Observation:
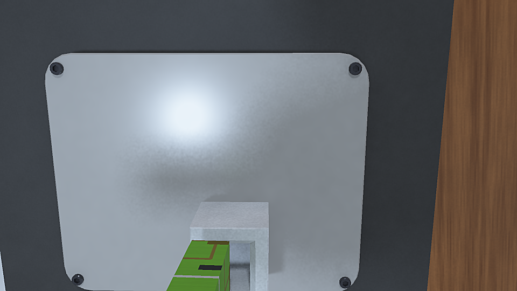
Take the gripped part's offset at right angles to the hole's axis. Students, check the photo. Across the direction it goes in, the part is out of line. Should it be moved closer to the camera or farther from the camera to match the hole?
Farther
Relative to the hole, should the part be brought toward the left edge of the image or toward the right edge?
It should be brought toward the right edge.
